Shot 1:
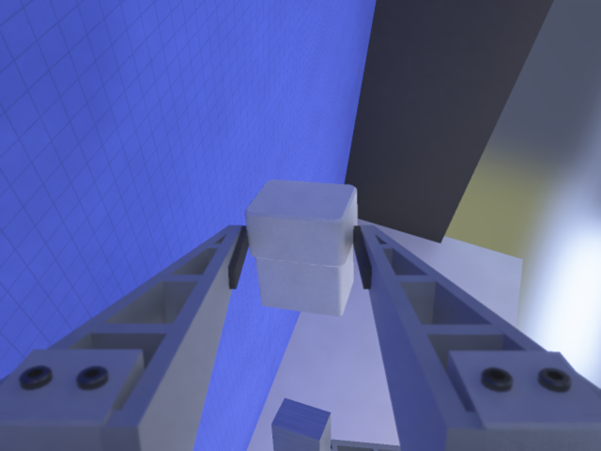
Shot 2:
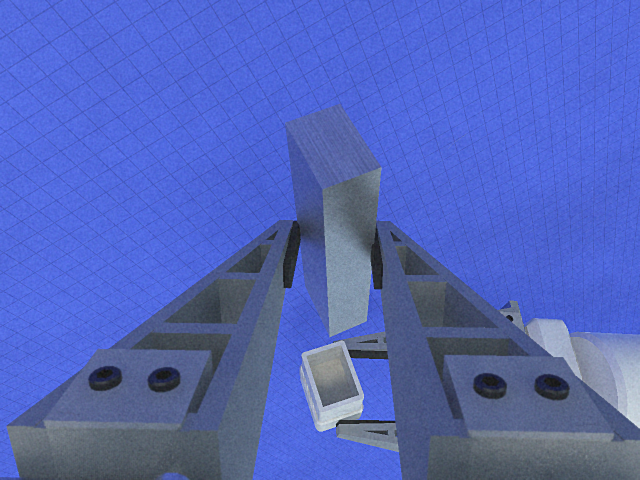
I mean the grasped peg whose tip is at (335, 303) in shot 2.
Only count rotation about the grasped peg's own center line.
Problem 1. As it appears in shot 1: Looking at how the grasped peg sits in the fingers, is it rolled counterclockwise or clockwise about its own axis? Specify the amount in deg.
Clockwise, 26 degrees

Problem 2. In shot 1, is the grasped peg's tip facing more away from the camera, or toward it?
Toward

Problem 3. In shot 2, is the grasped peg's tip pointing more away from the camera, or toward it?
Away
